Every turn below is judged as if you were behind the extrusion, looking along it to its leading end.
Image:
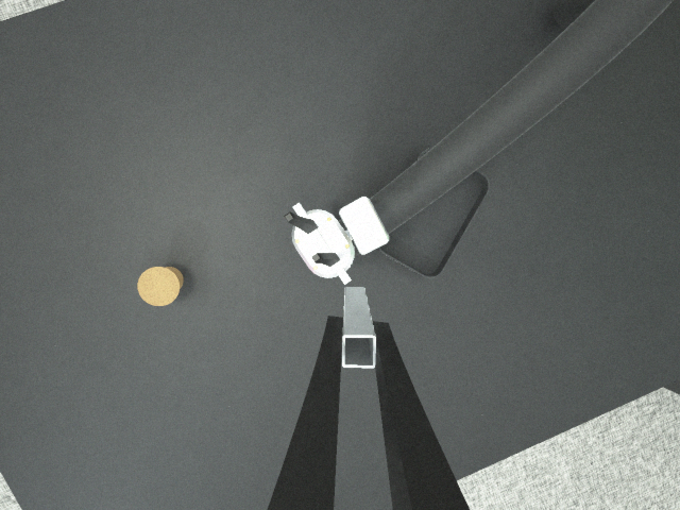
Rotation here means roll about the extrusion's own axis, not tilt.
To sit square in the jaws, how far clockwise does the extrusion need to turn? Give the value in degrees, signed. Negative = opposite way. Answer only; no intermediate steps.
6
